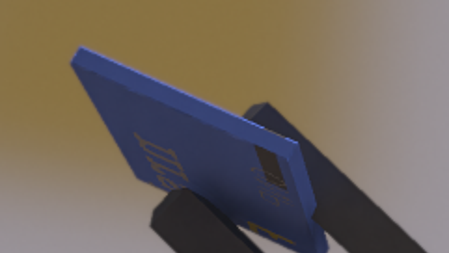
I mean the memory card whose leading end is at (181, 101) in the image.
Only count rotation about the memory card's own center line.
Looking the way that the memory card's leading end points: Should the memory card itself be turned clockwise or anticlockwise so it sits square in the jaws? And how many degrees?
19° anticlockwise
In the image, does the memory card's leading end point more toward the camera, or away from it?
toward
